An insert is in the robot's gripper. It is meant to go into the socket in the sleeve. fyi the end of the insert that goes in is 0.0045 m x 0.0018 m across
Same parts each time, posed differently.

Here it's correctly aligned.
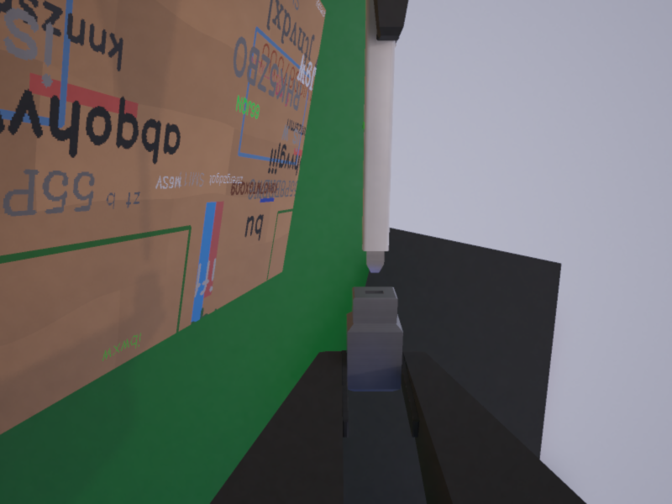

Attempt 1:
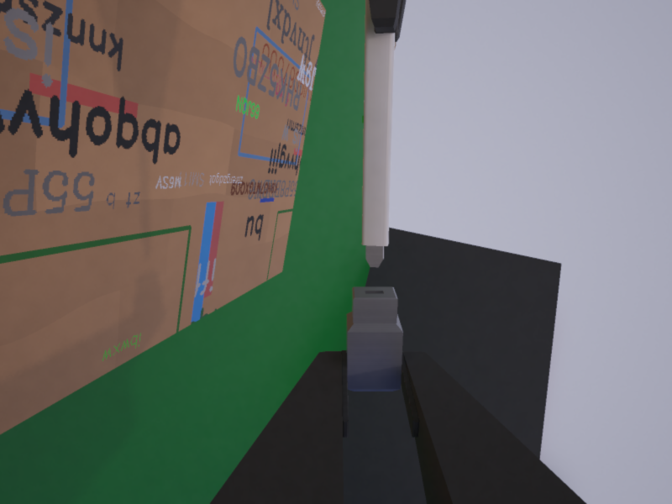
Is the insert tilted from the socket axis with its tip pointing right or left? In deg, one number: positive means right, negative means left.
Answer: 0.0
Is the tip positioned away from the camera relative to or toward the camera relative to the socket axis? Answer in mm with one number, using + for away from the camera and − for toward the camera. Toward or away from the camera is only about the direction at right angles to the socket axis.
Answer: 0.1
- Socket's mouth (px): [374, 292]

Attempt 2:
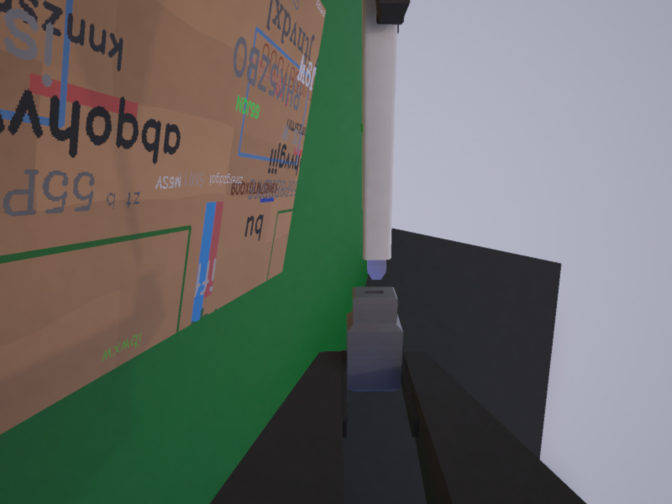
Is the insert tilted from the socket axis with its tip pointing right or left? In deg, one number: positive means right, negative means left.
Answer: 0.6
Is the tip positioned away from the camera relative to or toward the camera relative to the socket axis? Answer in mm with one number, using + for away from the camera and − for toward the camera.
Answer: -6.1
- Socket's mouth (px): [374, 292]

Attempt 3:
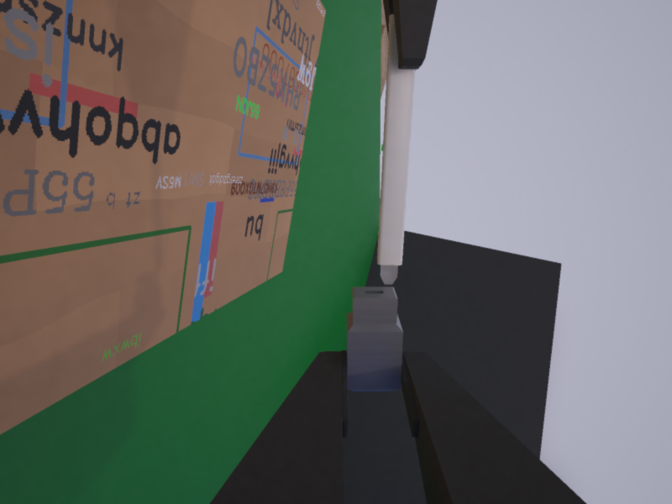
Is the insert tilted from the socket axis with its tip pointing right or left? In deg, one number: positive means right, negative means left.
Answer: -1.4
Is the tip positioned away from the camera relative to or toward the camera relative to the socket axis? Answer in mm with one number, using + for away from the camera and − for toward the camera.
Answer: 6.3
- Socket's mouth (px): [374, 292]

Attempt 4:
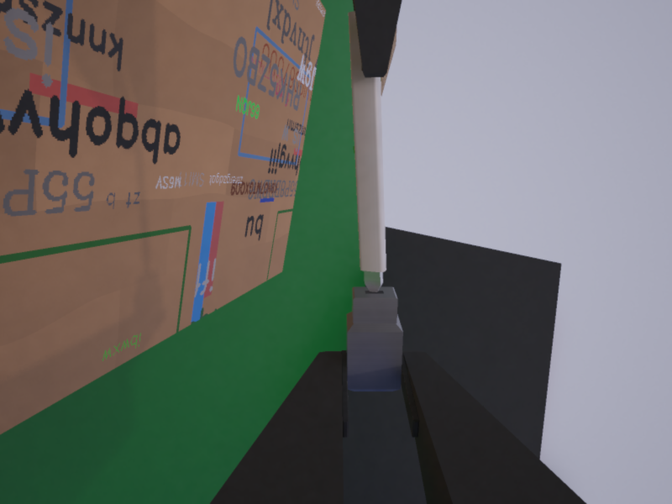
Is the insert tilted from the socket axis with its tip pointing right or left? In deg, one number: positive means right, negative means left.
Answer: 3.3
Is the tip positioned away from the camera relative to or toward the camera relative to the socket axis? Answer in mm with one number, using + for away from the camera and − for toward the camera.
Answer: 0.0
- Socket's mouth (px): [374, 292]

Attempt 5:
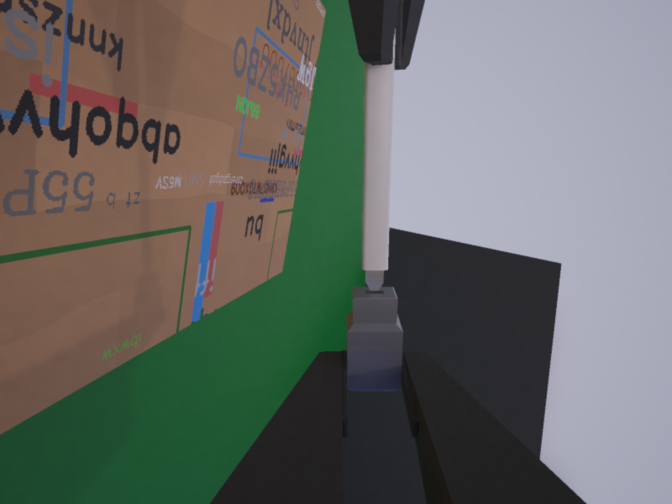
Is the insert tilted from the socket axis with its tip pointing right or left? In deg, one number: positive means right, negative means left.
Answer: 0.0
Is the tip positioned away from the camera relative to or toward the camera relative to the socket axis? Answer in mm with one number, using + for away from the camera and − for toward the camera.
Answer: 0.0
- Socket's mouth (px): [374, 292]

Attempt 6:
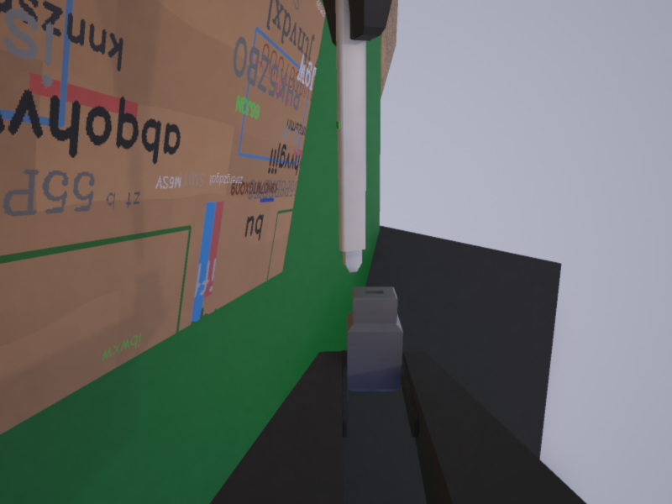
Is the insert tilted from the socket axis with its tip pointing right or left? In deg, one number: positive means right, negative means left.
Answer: 0.9
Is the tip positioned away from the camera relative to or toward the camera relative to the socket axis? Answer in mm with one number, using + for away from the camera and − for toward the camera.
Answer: -0.5
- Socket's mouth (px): [374, 292]
